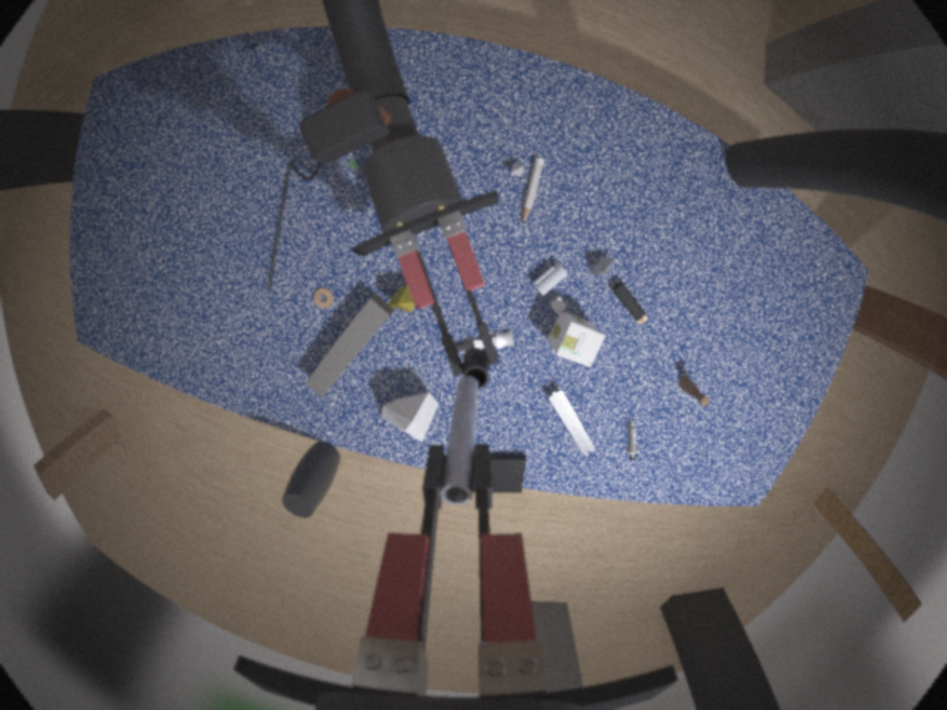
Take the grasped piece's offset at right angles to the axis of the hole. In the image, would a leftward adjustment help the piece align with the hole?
No

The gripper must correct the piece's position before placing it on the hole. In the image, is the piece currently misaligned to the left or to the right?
To the left

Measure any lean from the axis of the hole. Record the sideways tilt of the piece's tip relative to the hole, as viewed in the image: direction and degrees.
Right, 2.1°

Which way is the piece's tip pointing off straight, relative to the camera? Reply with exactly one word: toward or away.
toward
